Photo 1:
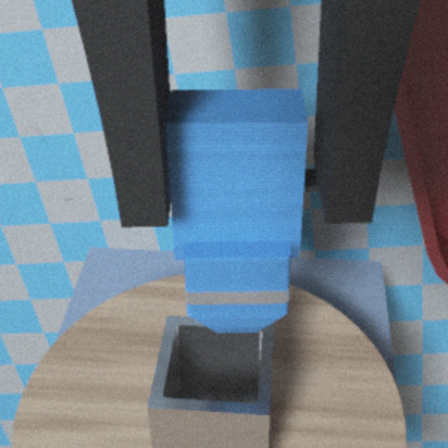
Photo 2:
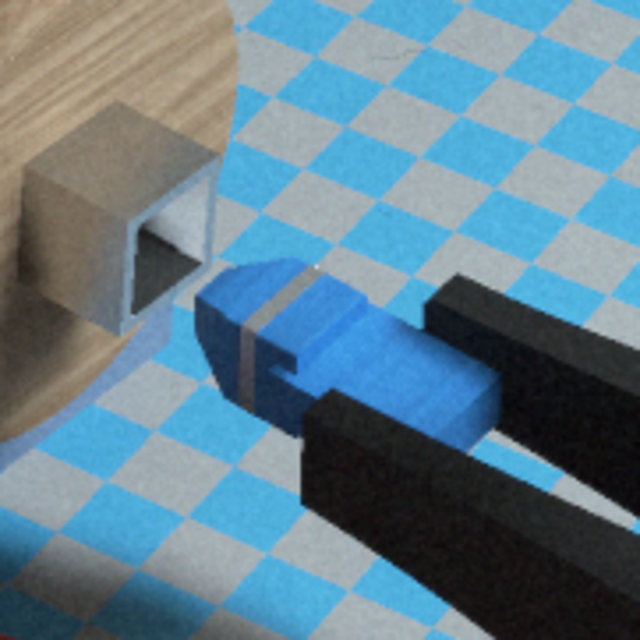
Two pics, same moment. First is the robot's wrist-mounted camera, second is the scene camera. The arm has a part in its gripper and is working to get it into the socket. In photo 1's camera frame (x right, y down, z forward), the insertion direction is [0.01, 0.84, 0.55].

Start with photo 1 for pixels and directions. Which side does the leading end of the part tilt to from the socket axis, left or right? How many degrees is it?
0°
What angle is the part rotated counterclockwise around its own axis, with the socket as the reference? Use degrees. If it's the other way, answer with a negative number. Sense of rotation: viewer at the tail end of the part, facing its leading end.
6
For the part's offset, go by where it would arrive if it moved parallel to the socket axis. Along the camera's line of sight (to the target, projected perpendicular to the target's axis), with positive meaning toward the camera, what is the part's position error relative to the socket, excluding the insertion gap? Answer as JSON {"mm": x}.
{"mm": -1.0}
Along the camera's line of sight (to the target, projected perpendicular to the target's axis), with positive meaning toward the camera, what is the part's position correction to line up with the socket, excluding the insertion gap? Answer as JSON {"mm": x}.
{"mm": 1.0}
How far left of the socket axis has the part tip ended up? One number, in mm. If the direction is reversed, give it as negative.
-3.5
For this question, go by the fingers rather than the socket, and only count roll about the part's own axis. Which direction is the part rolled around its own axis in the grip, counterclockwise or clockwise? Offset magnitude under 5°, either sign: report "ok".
ok
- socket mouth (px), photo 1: (214, 361)
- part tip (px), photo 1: (236, 315)
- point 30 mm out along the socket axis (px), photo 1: (208, 209)
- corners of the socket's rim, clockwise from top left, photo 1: (176, 324), (262, 329), (257, 403), (162, 397)
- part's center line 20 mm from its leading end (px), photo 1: (236, 210)
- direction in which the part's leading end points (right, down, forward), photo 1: [0.00, 0.83, 0.55]
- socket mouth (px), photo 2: (170, 246)
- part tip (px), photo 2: (210, 300)
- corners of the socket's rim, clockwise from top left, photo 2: (137, 227), (209, 173), (202, 264), (130, 318)
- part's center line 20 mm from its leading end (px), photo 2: (345, 374)
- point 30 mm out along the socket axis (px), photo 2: (372, 356)
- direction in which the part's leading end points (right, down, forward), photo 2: [-0.77, -0.39, 0.50]
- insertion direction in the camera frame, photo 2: [-0.78, -0.39, 0.49]
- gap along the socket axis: 8.9 mm
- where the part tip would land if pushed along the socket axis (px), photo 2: (152, 268)
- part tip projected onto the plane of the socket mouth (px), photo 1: (237, 356)
